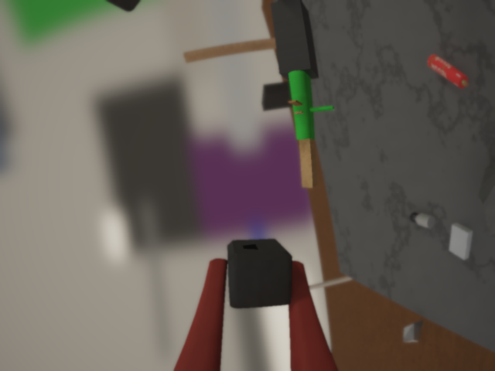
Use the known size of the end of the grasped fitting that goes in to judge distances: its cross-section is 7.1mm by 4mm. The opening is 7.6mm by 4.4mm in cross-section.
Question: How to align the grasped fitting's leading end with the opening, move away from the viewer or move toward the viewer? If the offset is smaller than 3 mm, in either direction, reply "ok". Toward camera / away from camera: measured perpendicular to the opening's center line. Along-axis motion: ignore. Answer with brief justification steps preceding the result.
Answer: Leading end at (309, 186), opening at (250, 246)
Gap along the axis ≈ 18.6 mm
Pushed straight in, it lands at (309, 240)
Its miss has a component of 6.2 px away from the viewer
Scale that way ≈ 0.69 px/mm
Offset = 6.2 / 0.69 = 9.0 mm
So: toward
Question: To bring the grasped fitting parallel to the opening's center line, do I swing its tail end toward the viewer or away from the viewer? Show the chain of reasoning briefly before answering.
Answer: Leading end at (309, 186)
50 mm back along its center line: (296, 45)
If it were straight, that would be at (301, 50)
The difference has a component of 6.1 px toward the viewer
At about 1.28 px/mm, that's 6.1 / 1.28 = 4.8 mm
Its tail end leans asin(4.8 / 50) = 6° that way, so its leading end points away from the viewer
So: away
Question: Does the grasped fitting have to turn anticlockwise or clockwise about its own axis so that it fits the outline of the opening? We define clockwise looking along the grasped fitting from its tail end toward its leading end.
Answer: anticlockwise
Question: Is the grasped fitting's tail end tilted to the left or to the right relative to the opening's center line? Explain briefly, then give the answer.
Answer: Leading end at (309, 186)
50 mm back along its center line: (296, 45)
If it were straight, that would be at (301, 50)
The difference has a component of 6.5 px to the left
At about 2.74 px/mm, that's 6.5 / 2.74 = 2.4 mm
Its tail end leans asin(2.4 / 50) = 3° that way, so its leading end points to the right
So: left
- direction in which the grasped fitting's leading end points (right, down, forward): [0.08, 0.99, 0.08]
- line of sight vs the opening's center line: 76°
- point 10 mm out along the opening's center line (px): (249, 215)
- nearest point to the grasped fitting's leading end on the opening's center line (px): (249, 188)
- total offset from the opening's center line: 21.5 mm
